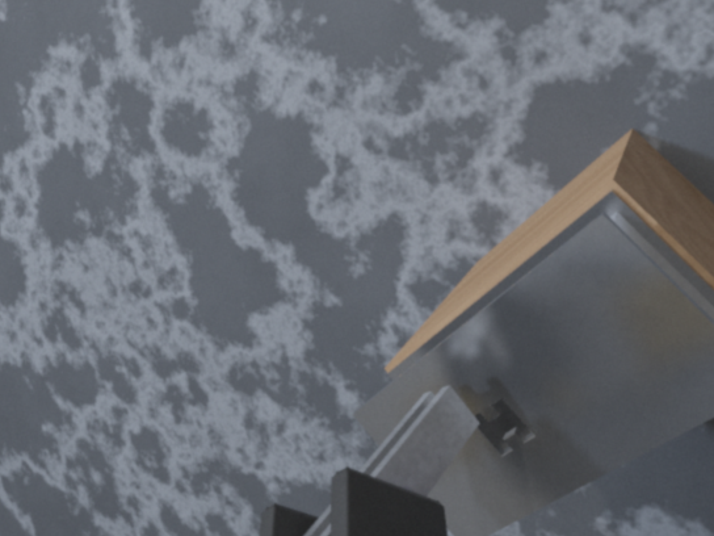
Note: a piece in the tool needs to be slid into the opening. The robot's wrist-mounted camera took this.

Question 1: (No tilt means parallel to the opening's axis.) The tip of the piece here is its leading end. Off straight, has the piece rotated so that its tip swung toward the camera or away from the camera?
Toward the camera
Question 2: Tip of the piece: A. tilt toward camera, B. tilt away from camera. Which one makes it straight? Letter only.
B
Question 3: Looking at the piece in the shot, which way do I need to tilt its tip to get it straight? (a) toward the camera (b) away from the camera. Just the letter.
b
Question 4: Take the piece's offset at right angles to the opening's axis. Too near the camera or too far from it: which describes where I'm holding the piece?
Too near the camera.
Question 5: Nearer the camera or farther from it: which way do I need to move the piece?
Farther from it.
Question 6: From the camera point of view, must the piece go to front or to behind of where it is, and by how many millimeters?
To behind, 4 mm
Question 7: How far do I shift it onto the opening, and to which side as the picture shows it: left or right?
9 mm to the right
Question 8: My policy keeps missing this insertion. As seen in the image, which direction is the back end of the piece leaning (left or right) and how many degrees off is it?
Left, 7 degrees
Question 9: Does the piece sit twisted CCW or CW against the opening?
It sits twisted 6° CW.
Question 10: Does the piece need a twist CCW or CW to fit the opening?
It needs a 6° twist CCW.
